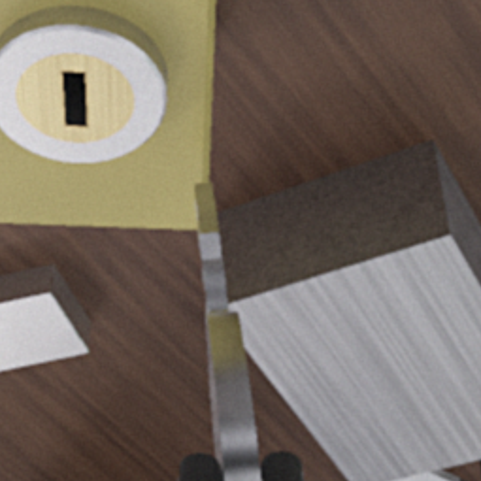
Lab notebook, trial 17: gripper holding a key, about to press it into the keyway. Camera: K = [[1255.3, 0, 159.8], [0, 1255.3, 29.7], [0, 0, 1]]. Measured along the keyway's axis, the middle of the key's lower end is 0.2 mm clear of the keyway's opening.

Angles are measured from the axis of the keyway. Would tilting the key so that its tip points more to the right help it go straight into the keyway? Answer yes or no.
yes
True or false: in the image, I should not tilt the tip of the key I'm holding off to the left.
True
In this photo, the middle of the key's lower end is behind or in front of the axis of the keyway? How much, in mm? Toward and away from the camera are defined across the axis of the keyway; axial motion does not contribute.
Behind, 13.1 mm
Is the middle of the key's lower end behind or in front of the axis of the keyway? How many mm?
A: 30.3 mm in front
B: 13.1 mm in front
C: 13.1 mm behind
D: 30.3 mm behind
C
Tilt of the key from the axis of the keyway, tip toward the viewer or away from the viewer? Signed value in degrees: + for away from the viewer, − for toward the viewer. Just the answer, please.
+1
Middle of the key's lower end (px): (203, 190)
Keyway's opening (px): (75, 99)
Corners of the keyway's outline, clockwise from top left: (61, 70), (85, 71), (88, 126), (64, 126)
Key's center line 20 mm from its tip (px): (218, 317)
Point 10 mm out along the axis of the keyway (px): (66, 158)
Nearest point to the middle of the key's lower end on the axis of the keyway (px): (74, 100)
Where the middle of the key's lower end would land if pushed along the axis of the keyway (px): (203, 188)
